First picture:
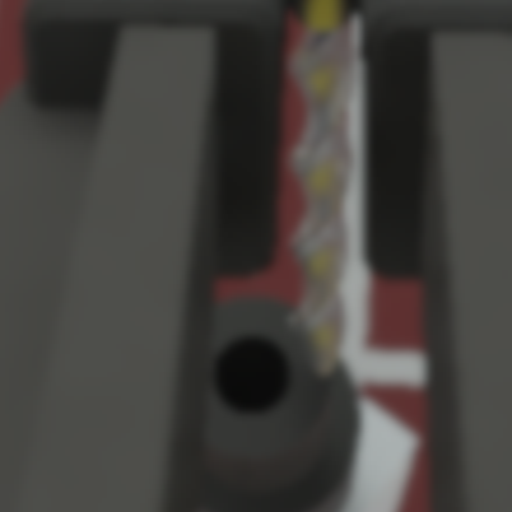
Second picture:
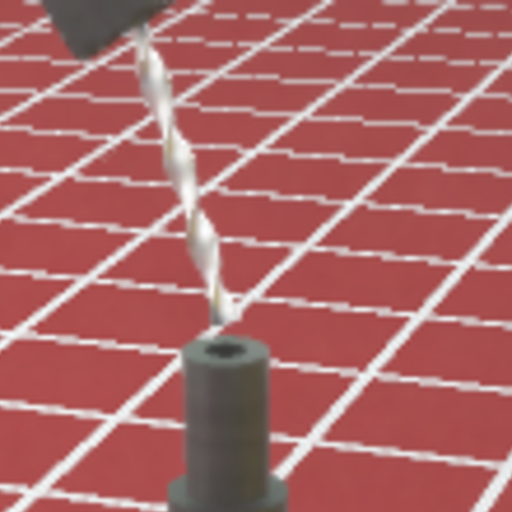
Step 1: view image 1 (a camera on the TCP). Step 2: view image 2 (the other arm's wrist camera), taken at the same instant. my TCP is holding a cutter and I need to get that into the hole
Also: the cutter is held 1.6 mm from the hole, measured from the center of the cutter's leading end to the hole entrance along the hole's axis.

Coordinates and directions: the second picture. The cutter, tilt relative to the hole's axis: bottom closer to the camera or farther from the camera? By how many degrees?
Closer, 5°
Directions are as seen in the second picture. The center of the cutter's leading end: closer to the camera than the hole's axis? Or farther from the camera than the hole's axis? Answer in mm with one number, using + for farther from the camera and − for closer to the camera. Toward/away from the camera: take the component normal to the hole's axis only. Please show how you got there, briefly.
Bottom at [225, 322], hole at [225, 350]
Gap along the axis ≈ 1.6 mm
Pushed straight in, it lands at [226, 338]
Its miss has a component of 12.2 px farther from the camera
Scale that way ≈ 3.28 px/mm
Offset = 12.2 / 3.28 = 3.7 mm
Answer: +3.7
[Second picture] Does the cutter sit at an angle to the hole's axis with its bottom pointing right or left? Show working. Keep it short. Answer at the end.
Bottom at [225, 322]
20 mm back along its center line: [164, 117]
If it were straight, that would be at [222, 111]
The difference has a component of 58.3 px left
At about 10.34 px/mm, that's 58.3 / 10.34 = 5.6 mm
Its tail end leans asin(5.6 / 20) = 16° that way, so its bottom points right
Answer: Right
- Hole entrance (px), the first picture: [251, 374]
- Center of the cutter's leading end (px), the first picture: [317, 350]
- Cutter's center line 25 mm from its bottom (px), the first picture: [322, 76]
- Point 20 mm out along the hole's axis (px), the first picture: [239, 291]
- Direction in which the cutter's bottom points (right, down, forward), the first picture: [-0.01, 0.66, 0.75]
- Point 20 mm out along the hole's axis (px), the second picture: [222, 139]
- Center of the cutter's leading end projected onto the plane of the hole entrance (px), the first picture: [317, 356]
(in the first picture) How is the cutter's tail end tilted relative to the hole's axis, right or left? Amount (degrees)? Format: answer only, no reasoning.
0°
